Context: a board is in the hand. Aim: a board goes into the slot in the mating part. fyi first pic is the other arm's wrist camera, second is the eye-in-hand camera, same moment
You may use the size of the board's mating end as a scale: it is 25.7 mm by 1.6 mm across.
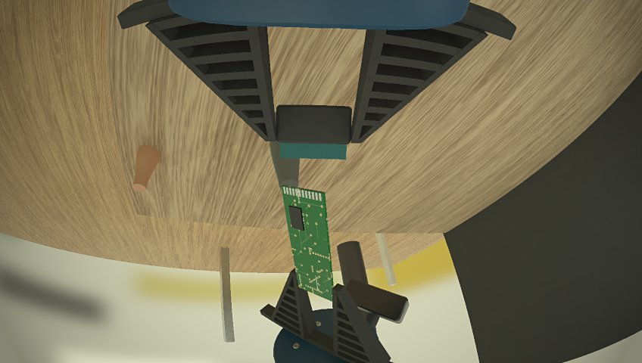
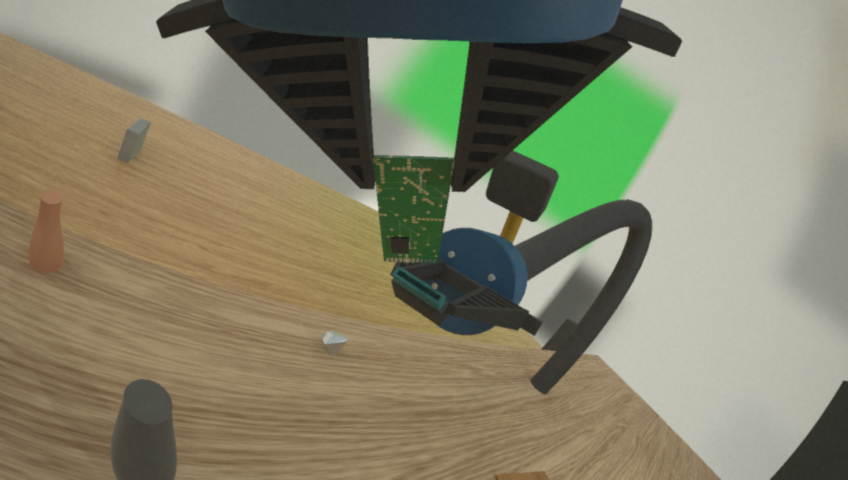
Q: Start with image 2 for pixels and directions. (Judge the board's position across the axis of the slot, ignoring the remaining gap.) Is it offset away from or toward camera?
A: Away

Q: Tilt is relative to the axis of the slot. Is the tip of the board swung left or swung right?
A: It's swung left.

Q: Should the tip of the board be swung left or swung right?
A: It should be swung right.

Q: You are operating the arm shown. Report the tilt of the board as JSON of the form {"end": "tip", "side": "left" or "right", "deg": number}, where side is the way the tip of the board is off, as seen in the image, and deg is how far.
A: {"end": "tip", "side": "left", "deg": 5}

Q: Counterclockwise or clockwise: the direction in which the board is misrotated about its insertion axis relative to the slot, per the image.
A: counterclockwise

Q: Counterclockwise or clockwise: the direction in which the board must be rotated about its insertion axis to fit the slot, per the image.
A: clockwise

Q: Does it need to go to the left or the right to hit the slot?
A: right

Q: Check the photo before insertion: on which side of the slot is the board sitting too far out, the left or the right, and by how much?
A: The left, 2.0 mm

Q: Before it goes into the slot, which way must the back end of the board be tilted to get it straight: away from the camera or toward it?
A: The back end must be tilted 5° away from the camera.

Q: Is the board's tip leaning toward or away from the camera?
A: It's leaning away from the camera.
